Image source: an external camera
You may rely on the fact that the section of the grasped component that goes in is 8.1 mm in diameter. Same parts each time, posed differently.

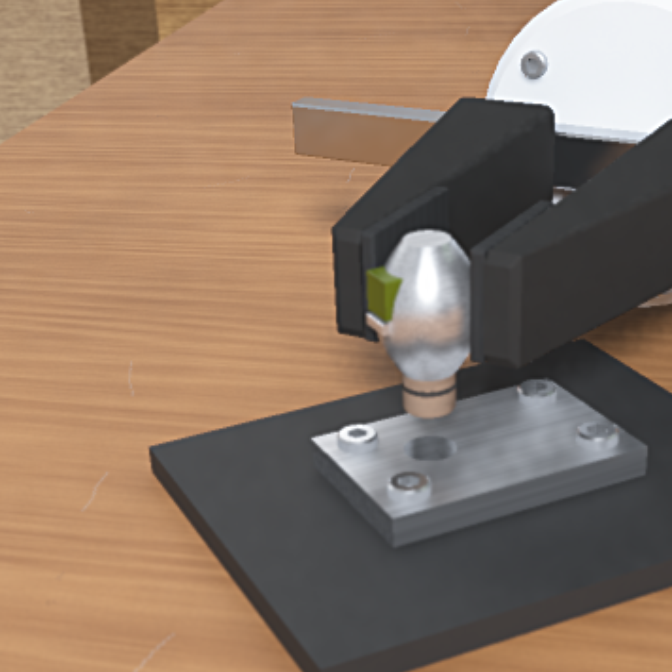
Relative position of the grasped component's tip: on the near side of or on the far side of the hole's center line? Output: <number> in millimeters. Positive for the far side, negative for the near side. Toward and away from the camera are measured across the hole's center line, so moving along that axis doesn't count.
0.0
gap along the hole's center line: 7.2 mm

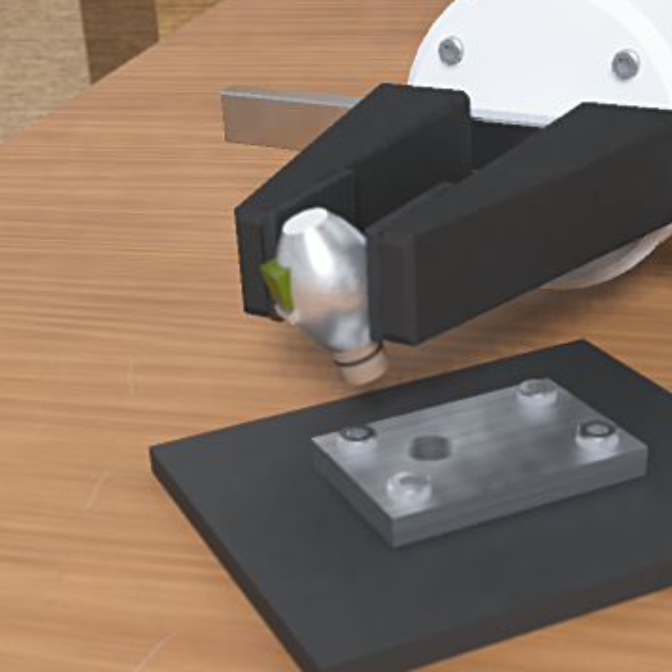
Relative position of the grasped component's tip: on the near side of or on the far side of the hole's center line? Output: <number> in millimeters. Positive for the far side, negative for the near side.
+7.1
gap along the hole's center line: 10.4 mm

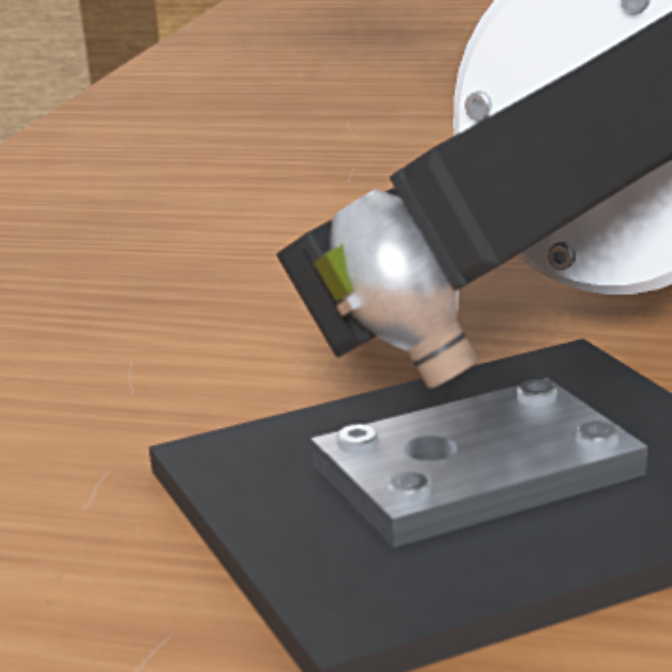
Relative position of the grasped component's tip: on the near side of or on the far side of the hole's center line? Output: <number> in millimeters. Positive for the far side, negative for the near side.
-17.8
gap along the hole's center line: 20.8 mm

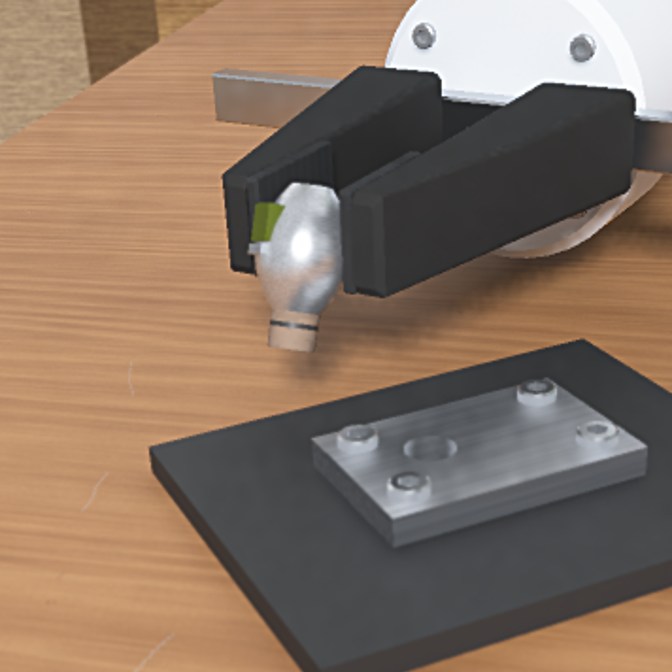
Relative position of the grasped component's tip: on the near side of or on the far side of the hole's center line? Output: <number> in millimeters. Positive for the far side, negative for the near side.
+22.8
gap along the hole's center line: 7.8 mm

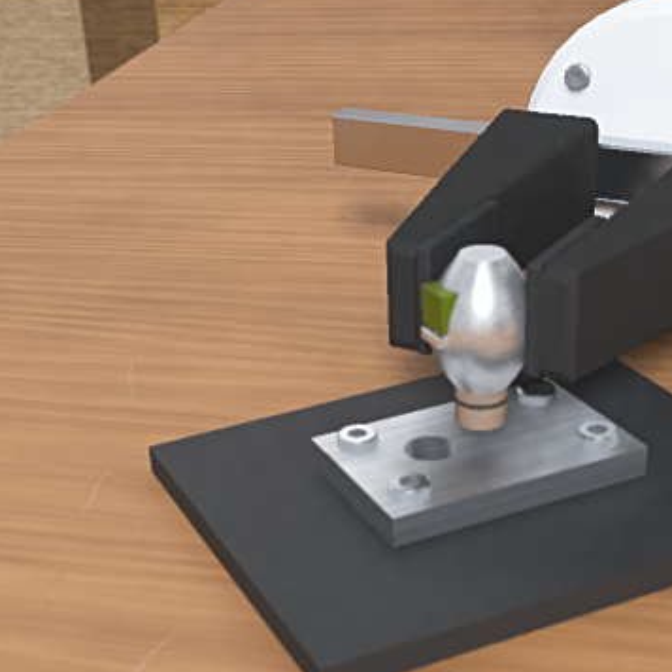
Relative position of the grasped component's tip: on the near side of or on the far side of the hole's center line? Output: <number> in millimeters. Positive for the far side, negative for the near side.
+0.9
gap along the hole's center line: 4.4 mm

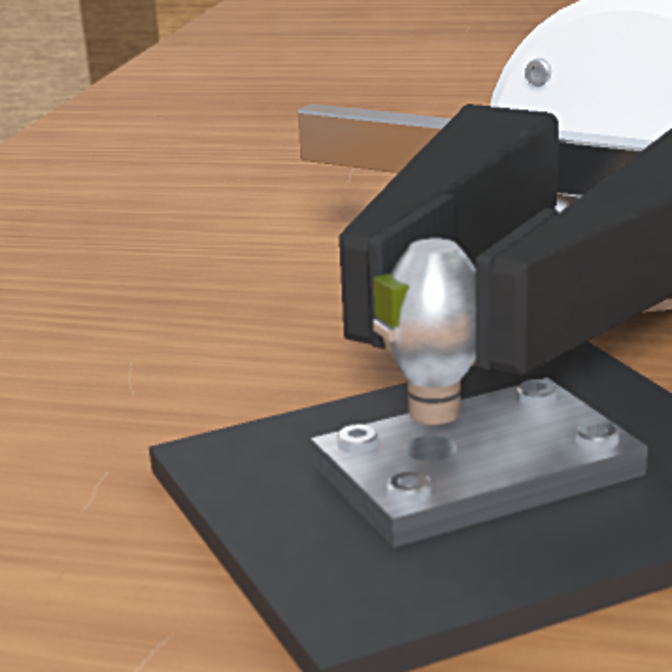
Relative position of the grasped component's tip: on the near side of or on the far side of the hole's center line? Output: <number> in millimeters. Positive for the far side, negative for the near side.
+1.4
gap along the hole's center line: 5.2 mm
